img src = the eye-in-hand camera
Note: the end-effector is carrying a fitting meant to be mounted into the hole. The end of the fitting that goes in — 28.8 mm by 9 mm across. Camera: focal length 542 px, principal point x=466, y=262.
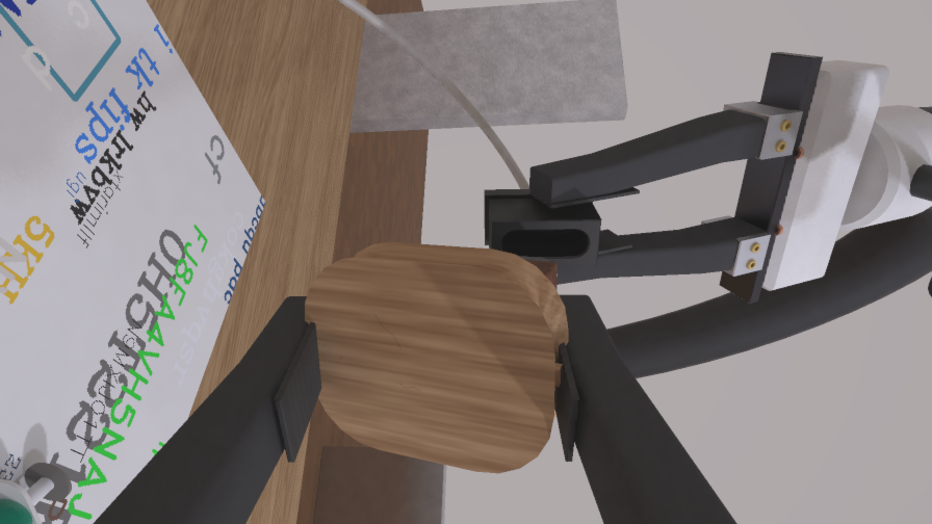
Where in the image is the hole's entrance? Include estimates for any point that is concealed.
x=544, y=244

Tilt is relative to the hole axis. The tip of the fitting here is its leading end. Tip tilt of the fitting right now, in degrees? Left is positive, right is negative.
-17°

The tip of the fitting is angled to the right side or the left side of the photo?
It is angled to the right side.

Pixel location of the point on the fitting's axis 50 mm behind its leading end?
x=468, y=318

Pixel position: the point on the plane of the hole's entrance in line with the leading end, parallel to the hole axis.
x=519, y=259

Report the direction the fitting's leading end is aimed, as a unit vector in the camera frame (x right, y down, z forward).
[0.36, -0.27, 0.89]

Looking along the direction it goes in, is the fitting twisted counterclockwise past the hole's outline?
Yes.

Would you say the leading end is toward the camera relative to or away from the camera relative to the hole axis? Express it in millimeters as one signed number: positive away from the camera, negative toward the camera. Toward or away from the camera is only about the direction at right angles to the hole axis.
3

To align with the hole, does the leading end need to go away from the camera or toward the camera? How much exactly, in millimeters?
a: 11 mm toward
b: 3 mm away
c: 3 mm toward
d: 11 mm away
c

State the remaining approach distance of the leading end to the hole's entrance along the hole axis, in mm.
5 mm

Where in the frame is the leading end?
x=520, y=265

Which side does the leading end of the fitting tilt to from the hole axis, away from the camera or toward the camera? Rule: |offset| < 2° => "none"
away

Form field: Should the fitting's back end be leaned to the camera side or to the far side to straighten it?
The back end should be leaned 15° to the far side.

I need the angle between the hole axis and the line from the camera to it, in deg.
27°
